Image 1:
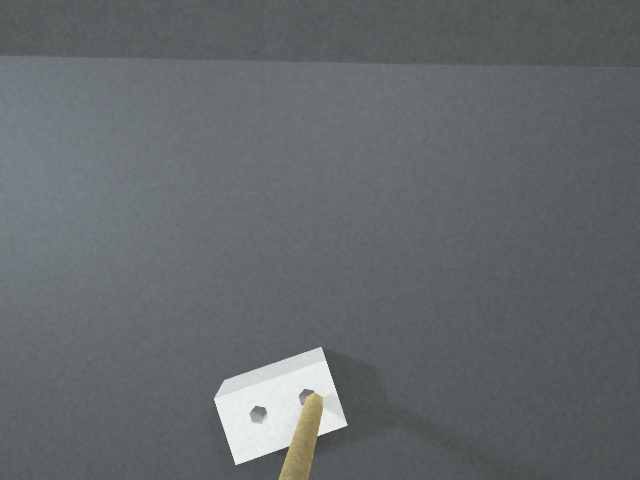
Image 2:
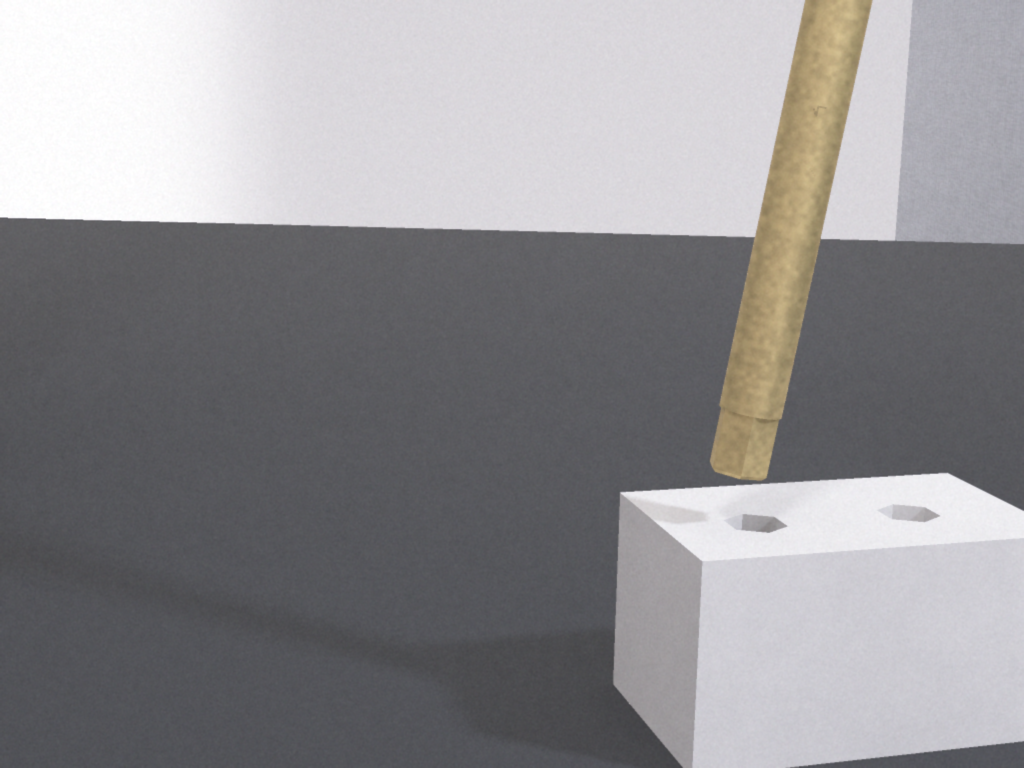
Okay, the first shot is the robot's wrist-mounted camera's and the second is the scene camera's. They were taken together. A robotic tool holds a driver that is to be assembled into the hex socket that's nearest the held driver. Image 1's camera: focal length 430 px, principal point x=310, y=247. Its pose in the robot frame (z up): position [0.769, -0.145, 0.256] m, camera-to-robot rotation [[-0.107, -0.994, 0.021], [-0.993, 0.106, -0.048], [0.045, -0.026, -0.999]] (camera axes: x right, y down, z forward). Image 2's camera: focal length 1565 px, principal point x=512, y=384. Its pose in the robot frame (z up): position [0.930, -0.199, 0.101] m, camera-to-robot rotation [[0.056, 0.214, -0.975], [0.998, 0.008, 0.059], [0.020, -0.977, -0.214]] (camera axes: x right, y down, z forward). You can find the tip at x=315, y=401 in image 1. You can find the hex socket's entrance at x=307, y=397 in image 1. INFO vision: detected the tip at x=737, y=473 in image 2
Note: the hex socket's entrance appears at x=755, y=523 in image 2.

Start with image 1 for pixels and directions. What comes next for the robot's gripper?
Swing the driver's back end 10° right, pivoting on its tip. Roll it 18° counterclockwise, as seen from its back end. Move the driver 3.5 mm left. Then guide it straight in.
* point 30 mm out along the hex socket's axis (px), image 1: x=310, y=419
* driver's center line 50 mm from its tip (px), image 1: x=301, y=450
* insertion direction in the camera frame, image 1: [-0.05, 0.03, 1.00]
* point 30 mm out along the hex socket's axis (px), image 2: x=766, y=336
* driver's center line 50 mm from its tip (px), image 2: x=805, y=156
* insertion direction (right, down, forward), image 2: [-0.02, 0.98, 0.21]
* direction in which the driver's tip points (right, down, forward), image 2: [-0.18, 0.97, 0.16]
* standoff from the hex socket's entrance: 8.3 mm
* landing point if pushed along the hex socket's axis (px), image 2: x=734, y=524
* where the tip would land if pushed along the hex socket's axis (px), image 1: x=314, y=396
